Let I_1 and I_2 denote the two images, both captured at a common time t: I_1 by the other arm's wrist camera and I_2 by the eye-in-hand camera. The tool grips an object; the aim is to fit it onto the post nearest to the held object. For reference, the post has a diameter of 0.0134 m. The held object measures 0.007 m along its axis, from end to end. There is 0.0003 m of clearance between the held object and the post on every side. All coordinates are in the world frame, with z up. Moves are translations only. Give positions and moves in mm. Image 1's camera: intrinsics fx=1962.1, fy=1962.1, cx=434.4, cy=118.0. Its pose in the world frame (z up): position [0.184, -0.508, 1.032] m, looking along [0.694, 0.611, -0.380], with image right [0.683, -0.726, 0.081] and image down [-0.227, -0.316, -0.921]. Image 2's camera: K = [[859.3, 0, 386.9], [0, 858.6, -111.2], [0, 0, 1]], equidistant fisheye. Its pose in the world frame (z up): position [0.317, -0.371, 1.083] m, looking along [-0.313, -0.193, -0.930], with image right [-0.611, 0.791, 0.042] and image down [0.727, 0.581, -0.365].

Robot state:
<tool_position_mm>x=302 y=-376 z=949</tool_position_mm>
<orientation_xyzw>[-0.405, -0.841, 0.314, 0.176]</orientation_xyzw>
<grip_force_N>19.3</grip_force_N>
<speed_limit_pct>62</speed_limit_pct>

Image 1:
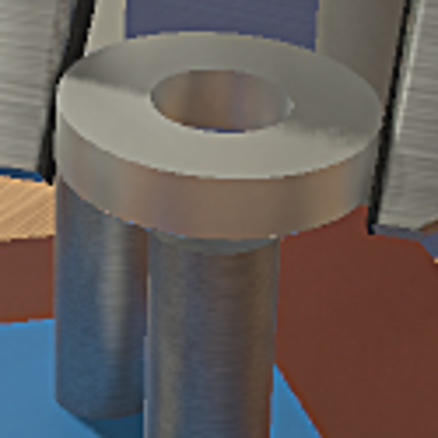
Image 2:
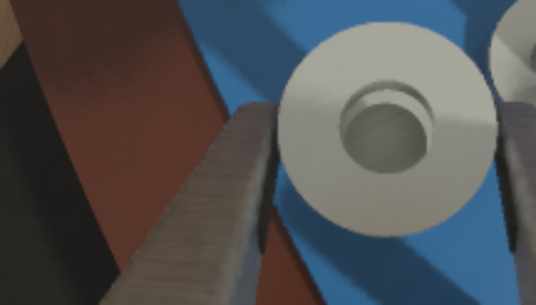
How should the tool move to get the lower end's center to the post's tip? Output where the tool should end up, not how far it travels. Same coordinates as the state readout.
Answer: x=303 y=-375 z=941
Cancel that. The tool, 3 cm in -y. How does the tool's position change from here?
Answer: x=0 y=-30 z=0
